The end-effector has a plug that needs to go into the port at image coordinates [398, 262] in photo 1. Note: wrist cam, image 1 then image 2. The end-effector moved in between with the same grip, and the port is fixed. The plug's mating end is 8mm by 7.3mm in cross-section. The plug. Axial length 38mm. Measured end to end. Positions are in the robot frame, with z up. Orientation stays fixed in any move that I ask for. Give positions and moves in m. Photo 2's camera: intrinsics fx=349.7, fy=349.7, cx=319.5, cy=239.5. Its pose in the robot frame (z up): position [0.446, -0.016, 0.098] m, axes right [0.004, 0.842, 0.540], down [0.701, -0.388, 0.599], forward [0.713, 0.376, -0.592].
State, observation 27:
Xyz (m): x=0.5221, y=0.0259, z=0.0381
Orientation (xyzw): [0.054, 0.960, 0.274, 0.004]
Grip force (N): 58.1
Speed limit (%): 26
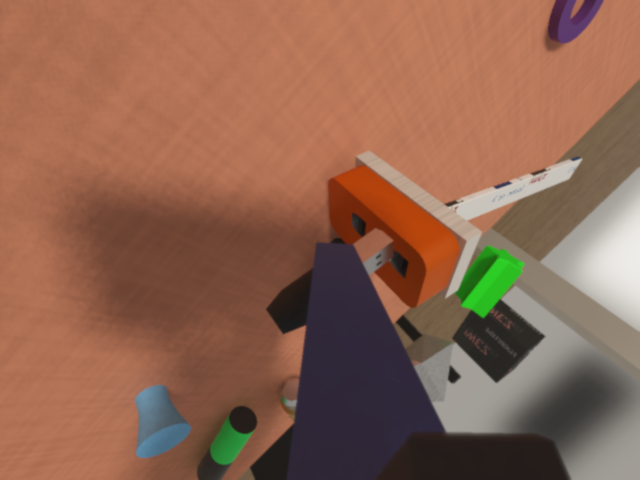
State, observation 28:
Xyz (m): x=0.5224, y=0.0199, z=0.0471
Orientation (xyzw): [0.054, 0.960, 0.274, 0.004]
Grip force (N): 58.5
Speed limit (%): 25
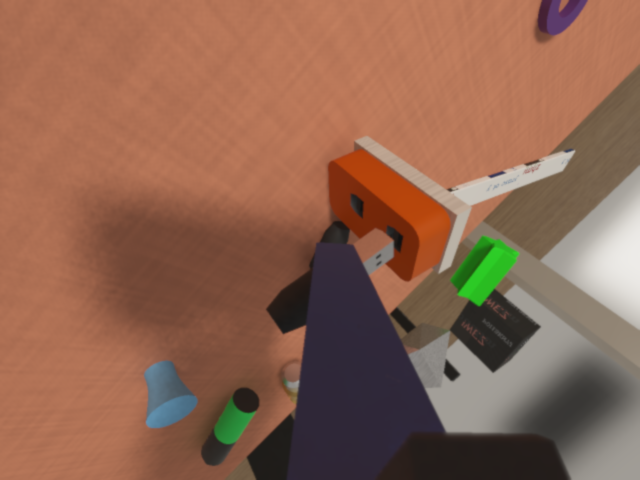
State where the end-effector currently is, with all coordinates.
x=0.5224, y=0.0199, z=0.0471
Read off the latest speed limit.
25%
